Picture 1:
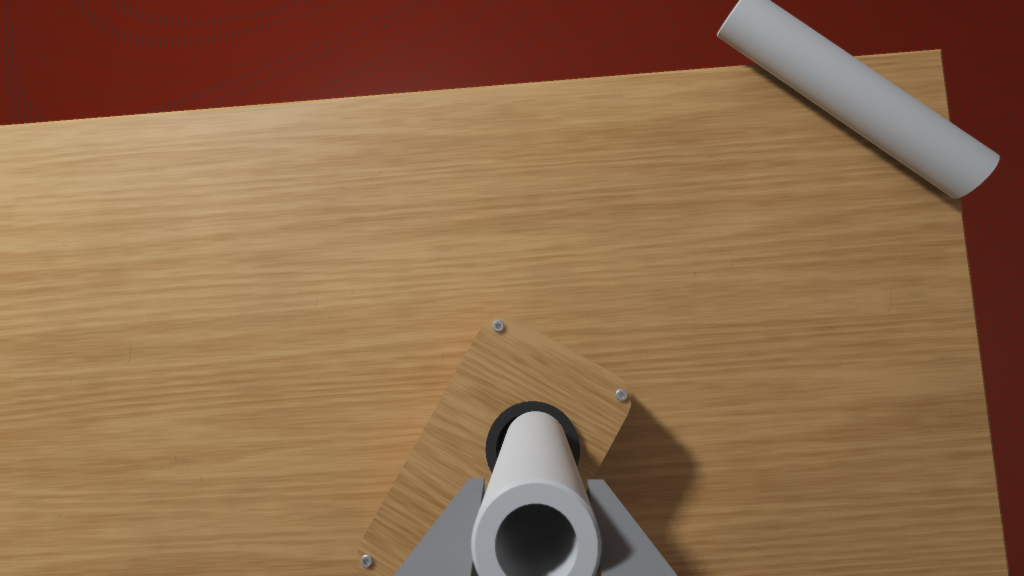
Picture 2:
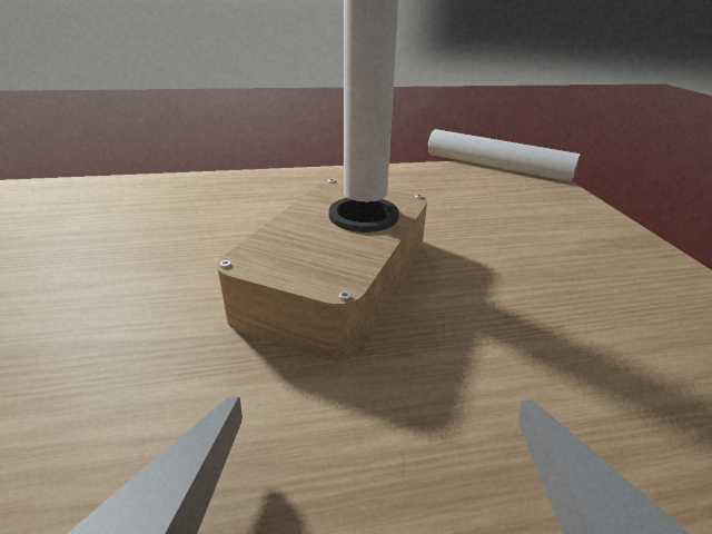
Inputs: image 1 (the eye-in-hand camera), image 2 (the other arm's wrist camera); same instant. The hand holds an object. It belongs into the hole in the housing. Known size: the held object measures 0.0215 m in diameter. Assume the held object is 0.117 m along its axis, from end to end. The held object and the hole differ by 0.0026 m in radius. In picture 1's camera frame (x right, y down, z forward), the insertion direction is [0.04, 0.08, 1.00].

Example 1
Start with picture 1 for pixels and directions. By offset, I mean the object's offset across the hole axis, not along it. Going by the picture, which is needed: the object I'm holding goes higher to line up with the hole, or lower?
lower

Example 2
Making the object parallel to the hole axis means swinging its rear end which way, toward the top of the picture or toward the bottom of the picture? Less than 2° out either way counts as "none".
none

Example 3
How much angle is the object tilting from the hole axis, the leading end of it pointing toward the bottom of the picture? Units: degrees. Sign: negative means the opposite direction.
1
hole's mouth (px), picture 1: (532, 449)
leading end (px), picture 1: (535, 442)
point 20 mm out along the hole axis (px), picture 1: (532, 460)
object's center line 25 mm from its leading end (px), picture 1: (535, 453)
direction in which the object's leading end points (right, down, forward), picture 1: [0.03, 0.09, 0.99]
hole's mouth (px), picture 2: (363, 210)
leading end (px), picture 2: (365, 192)
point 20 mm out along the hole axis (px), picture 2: (365, 170)
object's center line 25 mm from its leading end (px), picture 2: (367, 141)
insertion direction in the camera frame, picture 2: [-0.03, 0.84, 0.54]
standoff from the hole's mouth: 0.0074 m
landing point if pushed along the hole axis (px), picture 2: (365, 206)
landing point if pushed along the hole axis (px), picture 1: (535, 438)
